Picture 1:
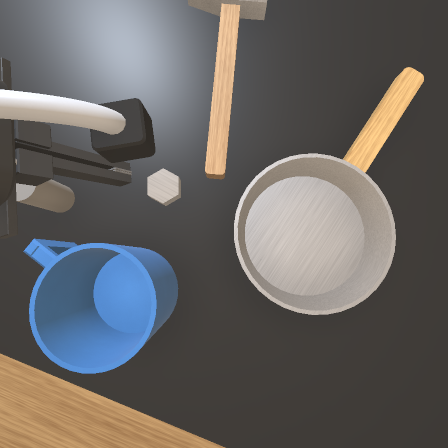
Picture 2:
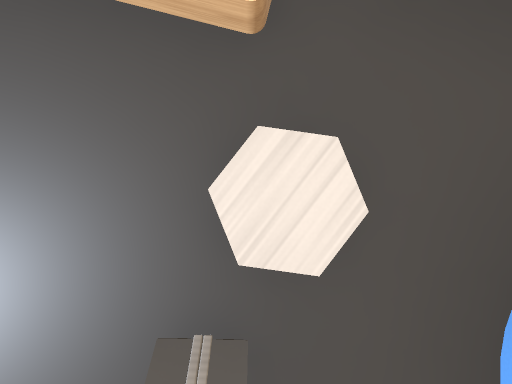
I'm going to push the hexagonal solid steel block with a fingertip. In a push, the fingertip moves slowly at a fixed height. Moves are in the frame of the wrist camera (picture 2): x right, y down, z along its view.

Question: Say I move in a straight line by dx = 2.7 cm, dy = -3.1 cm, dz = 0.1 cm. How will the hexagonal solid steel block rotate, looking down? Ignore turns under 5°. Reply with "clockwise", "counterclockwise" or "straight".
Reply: counterclockwise
